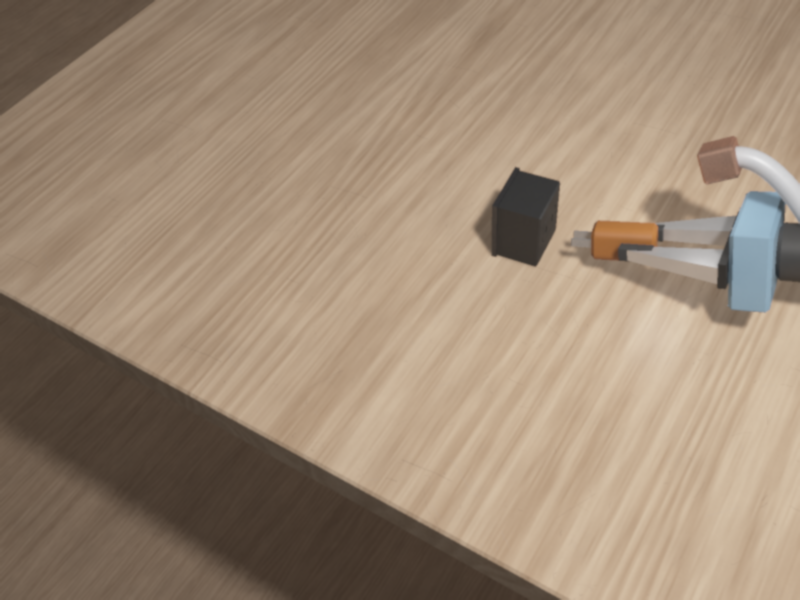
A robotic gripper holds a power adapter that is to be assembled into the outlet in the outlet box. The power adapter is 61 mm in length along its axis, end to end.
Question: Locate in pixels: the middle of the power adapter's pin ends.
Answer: (572, 238)

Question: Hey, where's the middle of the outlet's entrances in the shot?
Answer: (549, 223)

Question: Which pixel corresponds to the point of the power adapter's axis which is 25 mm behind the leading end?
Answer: (606, 240)

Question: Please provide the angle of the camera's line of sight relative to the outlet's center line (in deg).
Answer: 78

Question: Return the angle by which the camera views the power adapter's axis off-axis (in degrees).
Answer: 81

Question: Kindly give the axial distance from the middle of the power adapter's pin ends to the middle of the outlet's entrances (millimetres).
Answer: 20.6

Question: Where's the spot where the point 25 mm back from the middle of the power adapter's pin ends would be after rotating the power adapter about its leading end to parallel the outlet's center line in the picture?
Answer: (604, 247)

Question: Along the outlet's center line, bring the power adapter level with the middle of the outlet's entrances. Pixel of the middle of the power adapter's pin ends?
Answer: (546, 230)

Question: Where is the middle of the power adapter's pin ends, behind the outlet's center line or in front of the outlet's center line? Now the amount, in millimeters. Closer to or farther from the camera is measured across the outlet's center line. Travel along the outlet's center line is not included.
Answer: Hard to tell from this view: probably between 14.0 mm in front and 1.0 mm behind. A closer look or another angle would help.

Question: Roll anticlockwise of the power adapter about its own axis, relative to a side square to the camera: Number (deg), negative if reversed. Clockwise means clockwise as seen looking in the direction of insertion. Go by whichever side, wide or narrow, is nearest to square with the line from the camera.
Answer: 27

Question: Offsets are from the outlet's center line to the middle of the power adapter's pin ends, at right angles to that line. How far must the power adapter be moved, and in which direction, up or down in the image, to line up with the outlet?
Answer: 5.8 mm up

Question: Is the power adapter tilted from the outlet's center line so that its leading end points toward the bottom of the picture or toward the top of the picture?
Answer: down

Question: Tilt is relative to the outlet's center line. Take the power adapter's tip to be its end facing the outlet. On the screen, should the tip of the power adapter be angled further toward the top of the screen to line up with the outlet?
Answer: Yes
